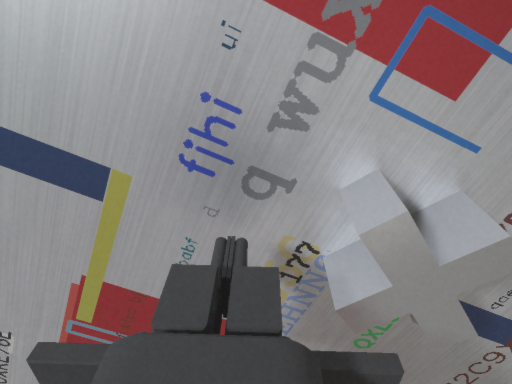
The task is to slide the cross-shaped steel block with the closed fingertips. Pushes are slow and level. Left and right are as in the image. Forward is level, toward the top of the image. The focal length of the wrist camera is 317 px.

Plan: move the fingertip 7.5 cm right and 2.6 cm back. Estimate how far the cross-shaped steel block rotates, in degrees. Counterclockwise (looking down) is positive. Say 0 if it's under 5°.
49

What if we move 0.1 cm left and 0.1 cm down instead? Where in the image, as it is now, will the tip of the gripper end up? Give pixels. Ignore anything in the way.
(230, 252)

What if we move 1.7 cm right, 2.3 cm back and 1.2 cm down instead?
(271, 276)

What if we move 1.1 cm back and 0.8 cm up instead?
(231, 288)
